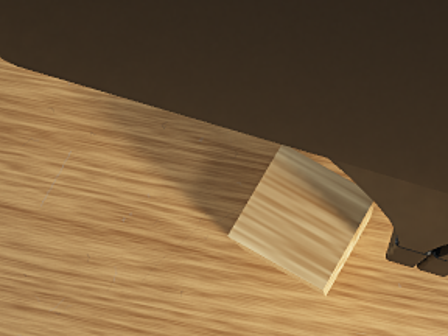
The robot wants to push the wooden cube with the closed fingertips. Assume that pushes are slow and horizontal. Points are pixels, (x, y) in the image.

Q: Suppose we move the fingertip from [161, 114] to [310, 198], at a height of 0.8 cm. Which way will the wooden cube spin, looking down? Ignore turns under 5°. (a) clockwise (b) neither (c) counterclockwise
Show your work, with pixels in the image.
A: In the image, it goes mostly right.
The center of mass is at [305, 225]. Projected to the push's height, it's at [307, 229].
The push's line passes above the center of mass.
Pushing right, above the center of mass, turns it clockwise.
Answer: a
